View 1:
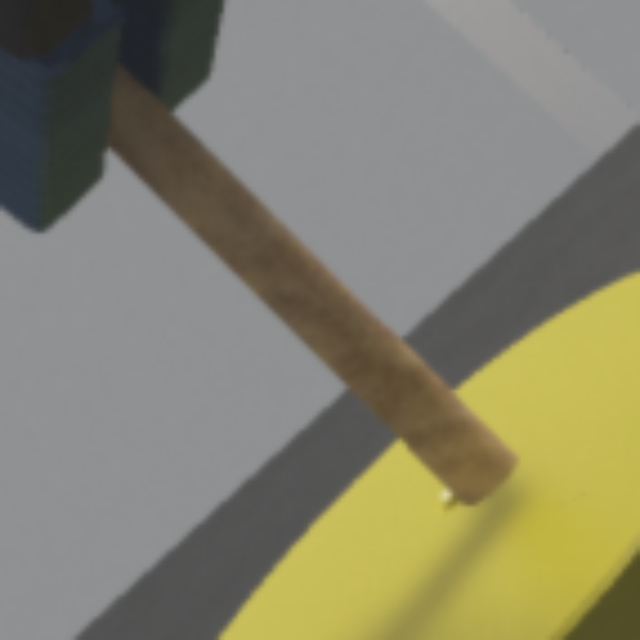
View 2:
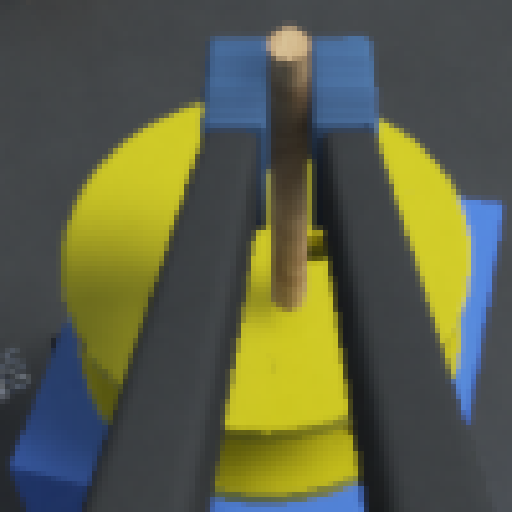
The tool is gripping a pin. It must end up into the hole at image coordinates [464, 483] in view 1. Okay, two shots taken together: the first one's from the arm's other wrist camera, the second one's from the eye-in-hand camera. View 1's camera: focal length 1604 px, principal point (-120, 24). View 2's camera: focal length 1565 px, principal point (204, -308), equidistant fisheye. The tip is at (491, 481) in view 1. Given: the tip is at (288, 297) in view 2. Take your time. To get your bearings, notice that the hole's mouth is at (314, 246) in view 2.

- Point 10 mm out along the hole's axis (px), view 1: (367, 389)
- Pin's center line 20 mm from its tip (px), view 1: (285, 275)
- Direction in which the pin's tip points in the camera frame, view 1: [0.69, 0.70, -0.19]
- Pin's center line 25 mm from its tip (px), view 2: (289, 204)
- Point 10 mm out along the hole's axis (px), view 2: (313, 210)
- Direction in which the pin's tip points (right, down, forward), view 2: [0.04, 0.80, 0.59]
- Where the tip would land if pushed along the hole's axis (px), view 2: (288, 302)
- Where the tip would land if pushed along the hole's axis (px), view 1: (509, 498)

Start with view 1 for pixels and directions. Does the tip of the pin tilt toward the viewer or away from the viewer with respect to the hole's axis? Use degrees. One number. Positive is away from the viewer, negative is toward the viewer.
-1

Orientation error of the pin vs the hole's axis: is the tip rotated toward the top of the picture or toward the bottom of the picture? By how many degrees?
Down, 1 deg

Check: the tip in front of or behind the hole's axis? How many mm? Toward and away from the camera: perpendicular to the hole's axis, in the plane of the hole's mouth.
In front, 10.9 mm

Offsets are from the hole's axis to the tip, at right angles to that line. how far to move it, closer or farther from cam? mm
farther, 10.9 mm

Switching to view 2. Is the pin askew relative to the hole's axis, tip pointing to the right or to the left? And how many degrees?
Left, 1 deg
